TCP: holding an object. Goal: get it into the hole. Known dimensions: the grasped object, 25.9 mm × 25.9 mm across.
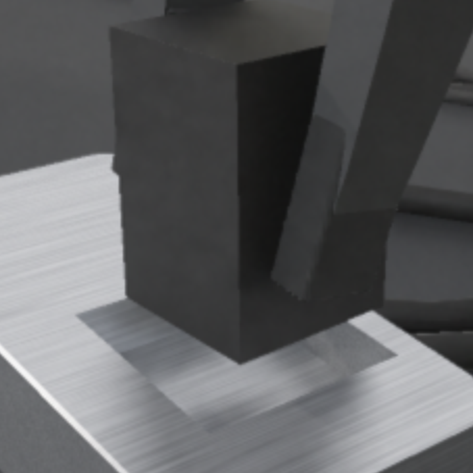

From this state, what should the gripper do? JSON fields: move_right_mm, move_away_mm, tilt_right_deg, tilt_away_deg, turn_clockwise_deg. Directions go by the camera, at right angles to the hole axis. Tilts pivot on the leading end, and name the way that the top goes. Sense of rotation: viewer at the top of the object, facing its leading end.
{"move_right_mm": -2.3, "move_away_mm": -1.9, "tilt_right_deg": 4, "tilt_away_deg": -5, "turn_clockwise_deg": 2}
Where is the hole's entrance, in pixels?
[234, 334]
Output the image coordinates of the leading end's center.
[253, 301]
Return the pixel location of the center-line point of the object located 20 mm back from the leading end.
[252, 167]
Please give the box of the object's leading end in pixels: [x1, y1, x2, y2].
[125, 249, 383, 365]
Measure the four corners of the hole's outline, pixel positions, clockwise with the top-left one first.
[74, 314], [254, 257], [398, 355], [209, 434]
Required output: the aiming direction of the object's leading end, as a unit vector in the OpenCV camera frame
[0.01, 0.89, 0.45]
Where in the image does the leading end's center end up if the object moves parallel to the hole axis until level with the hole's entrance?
[250, 329]
